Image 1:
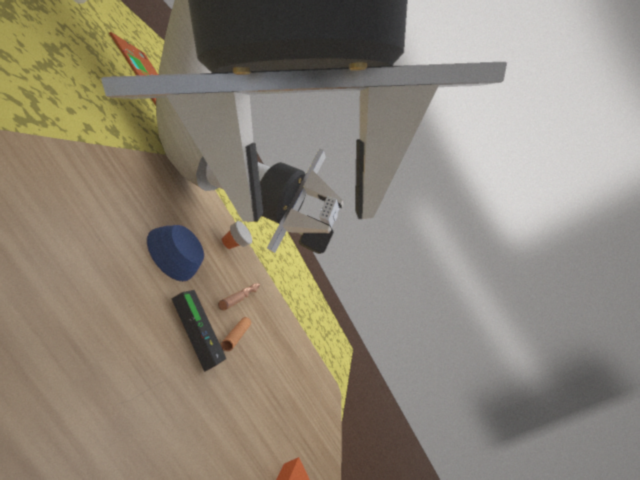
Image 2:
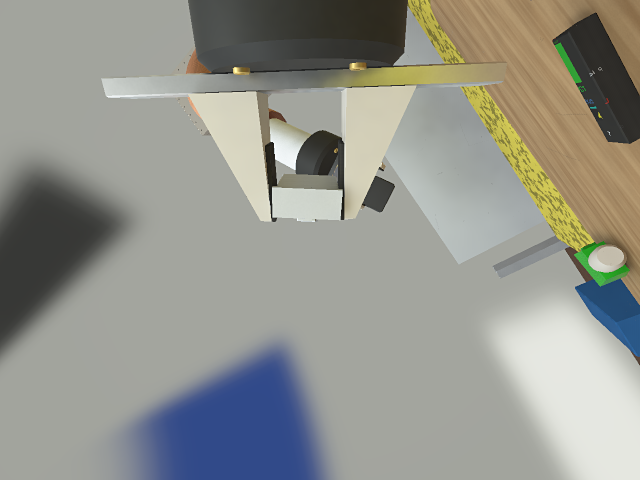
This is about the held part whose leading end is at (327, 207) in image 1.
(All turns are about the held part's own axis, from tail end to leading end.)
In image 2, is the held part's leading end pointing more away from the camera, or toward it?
Away

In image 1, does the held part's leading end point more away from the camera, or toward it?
Toward

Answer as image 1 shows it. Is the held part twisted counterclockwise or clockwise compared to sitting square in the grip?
Counterclockwise
